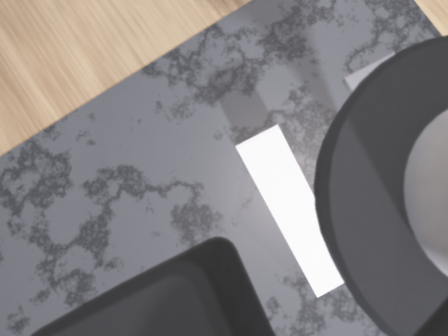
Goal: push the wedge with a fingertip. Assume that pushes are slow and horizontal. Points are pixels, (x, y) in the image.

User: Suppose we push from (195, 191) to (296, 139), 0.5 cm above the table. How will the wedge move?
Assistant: It slides, and turns clockwise by about 40° (seen from above).
